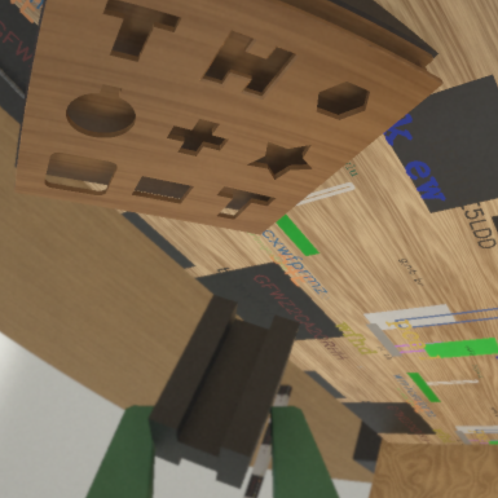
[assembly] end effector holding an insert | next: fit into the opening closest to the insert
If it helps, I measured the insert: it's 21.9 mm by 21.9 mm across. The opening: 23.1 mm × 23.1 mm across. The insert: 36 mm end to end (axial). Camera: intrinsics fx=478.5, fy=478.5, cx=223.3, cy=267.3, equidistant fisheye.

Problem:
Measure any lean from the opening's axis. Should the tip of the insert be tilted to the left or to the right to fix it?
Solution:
The tip should be tilted to the left.
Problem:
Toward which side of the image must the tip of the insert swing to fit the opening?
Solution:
Left
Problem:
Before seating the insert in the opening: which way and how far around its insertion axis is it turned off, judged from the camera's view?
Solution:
counterclockwise 26°
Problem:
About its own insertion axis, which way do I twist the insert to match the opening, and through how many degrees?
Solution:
Clockwise, through 26 degrees.
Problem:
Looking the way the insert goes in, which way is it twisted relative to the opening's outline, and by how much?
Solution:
Counterclockwise, 26°
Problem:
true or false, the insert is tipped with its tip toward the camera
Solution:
false
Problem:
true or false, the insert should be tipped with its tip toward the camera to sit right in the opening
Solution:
true
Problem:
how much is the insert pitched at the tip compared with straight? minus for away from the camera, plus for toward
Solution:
-25°
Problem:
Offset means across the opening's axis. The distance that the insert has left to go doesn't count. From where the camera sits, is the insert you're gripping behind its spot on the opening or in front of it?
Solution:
Behind
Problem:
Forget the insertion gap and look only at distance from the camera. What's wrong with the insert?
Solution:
Too far from the camera.
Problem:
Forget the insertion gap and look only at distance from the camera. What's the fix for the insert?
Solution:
Move it toward the camera.
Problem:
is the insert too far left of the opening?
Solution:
yes
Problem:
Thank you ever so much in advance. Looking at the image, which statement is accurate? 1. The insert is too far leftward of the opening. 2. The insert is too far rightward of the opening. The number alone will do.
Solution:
1
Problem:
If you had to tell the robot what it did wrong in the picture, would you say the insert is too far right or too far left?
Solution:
I'd say it's too far left.
